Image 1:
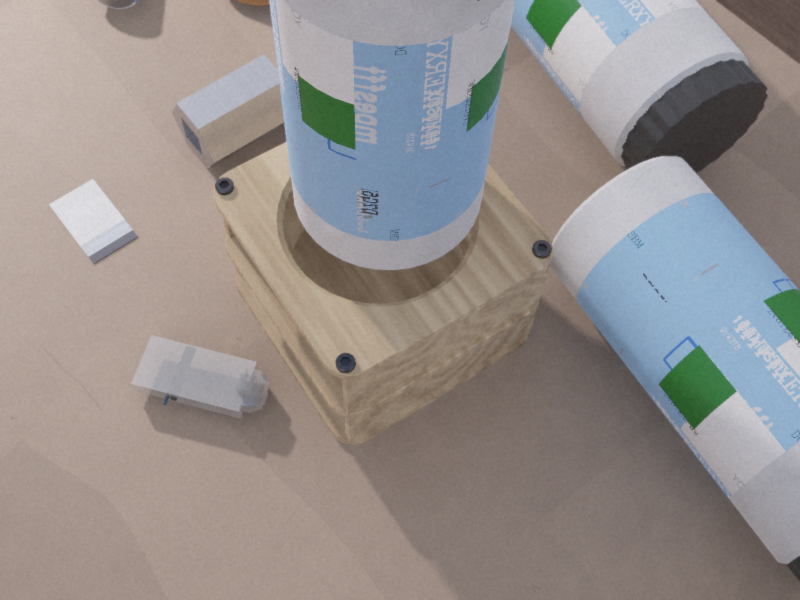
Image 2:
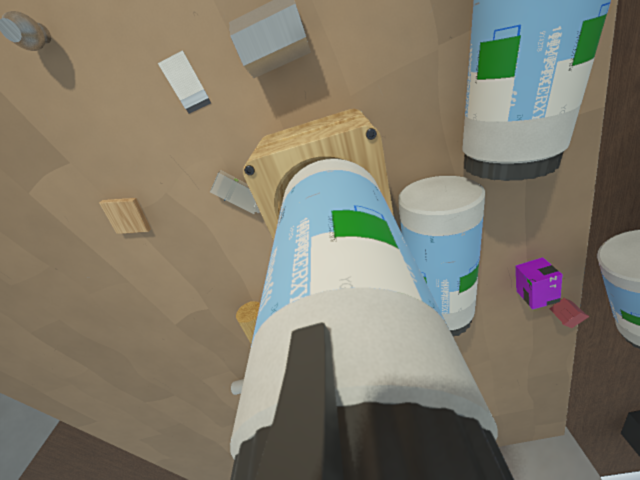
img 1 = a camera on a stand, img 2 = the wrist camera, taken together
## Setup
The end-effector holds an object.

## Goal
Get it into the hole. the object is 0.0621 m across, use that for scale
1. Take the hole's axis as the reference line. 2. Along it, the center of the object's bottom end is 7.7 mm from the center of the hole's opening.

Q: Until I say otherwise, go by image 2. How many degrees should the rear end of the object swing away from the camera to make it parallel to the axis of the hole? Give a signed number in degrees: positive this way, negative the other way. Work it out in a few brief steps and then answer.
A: If it were straight, the object would be seen about 27° from end-on
It's seen about 27° from end-on
Its rear end leans 27 - 27 = 0°
Answer: 0
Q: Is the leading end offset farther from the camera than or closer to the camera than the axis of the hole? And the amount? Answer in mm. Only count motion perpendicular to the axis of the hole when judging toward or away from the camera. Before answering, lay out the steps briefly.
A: Image 2: leading end at (331, 206), hole at (324, 206)
Image 1: leading end at (387, 190), hole at (378, 216)
Let g be the gap along the axis, d the offset away from image 2's camera, and s the offset to the right in image 2
s ≈ 4.9 mm
In image 2 it looks 0.1 mm out along the axis: 0.45 g + 0.89 d - 0.03 s = 0.1
In image 1 it looks 8.5 mm out along the axis: 0.53 g - 0.78 d + 0.32 s = 8.5
Solving: g = 7.7 mm, d = -3.6 mm
Answer: closer, 3.6 mm
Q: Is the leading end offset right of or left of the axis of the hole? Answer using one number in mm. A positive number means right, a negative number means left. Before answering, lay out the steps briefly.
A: Leading end at (331, 206), hole at (324, 206)
Gap along the axis ≈ 7.7 mm
Pushed straight in, it lands at (331, 201)
Its miss has a component of 7.3 px right
Scale that way ≈ 1.5 px/mm
Offset = 7.3 / 1.5 = 4.9 mm
Answer: 4.9
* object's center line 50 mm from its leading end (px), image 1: (389, 94)
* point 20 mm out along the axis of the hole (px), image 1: (378, 183)
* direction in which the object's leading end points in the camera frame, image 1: [-0.02, 0.46, 0.89]
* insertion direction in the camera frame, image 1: [-0.02, 0.46, 0.89]
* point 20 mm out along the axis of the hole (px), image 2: (325, 221)
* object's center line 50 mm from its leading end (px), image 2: (337, 252)
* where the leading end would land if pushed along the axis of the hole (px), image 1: (387, 203)
